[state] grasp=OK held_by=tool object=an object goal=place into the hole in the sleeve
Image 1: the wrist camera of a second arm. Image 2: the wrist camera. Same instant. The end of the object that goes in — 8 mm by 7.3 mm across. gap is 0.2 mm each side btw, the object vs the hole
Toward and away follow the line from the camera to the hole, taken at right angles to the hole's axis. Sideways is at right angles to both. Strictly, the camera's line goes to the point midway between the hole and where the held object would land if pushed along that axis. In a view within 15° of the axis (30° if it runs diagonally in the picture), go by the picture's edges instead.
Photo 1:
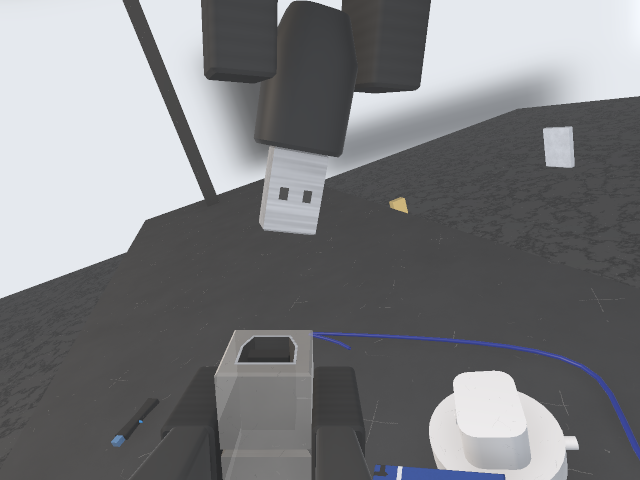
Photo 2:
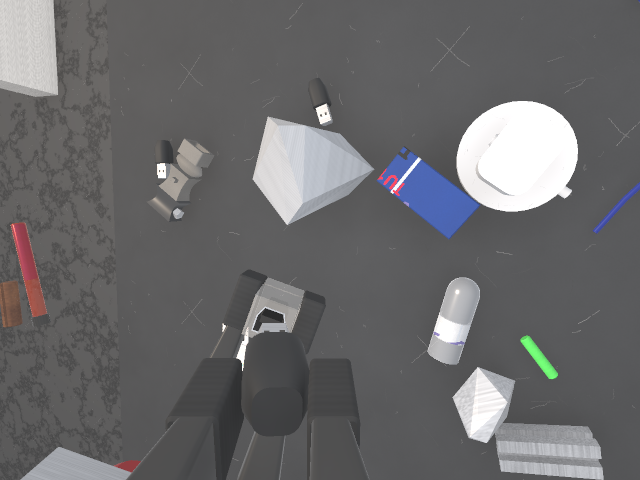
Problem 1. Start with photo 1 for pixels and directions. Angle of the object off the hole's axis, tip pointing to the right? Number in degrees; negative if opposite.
-10

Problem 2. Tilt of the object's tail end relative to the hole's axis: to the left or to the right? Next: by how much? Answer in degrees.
right, 10°

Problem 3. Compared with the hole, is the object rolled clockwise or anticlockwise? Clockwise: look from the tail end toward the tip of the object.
anticlockwise

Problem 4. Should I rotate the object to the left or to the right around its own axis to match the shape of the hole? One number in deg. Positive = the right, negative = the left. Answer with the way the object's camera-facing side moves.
-17

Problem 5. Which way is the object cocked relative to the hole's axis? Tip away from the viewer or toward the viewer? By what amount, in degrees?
0°

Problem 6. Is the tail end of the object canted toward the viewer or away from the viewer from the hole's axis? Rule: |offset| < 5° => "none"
none

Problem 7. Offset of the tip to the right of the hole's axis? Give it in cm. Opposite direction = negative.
0.31

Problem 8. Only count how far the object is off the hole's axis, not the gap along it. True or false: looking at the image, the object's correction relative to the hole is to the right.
False

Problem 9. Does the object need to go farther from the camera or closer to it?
Closer to the camera, by 4.1 mm.

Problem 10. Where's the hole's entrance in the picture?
(268, 348)

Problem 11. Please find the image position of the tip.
(284, 227)

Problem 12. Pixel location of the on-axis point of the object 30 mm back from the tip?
(316, 18)

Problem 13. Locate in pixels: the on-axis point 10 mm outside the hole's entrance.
(266, 290)

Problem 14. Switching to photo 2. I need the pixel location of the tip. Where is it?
(273, 336)

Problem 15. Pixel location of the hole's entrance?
(270, 322)

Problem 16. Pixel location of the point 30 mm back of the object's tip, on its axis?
(277, 410)

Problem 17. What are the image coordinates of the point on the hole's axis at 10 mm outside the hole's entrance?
(264, 335)

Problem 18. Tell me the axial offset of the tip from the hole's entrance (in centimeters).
1.88 cm

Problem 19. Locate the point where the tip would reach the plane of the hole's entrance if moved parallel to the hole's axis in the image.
(283, 312)

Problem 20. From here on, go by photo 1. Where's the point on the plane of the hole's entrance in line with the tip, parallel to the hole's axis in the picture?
(287, 334)

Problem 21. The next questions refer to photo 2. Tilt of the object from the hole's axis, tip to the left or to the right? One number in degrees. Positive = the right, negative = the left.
-10
